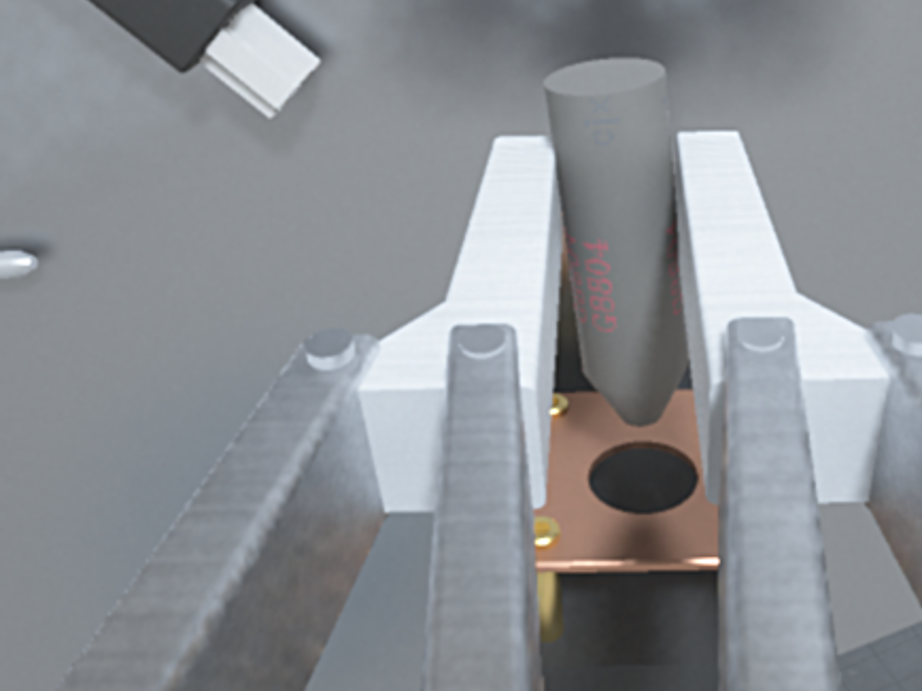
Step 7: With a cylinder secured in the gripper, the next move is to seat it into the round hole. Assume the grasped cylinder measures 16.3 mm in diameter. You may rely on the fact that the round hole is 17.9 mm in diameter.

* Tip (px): (641, 413)
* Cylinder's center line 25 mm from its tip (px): (626, 273)
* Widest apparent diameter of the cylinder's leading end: 42 px
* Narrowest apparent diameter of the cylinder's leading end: 25 px
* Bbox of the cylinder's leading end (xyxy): [620, 401, 662, 426]
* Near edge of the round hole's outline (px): (643, 514)
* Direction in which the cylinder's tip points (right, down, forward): [0.11, 0.90, 0.42]
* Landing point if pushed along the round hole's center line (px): (642, 473)

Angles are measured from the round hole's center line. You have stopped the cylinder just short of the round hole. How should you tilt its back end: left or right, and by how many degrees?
Right, 4°

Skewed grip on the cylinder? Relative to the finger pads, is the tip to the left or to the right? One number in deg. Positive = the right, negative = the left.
4

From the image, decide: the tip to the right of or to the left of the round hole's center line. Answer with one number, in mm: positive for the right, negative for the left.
0.0

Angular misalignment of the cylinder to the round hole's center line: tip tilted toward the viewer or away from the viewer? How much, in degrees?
0°

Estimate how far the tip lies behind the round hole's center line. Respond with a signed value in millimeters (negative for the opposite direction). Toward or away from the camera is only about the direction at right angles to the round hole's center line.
0.7
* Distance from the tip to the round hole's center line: 0.7 mm
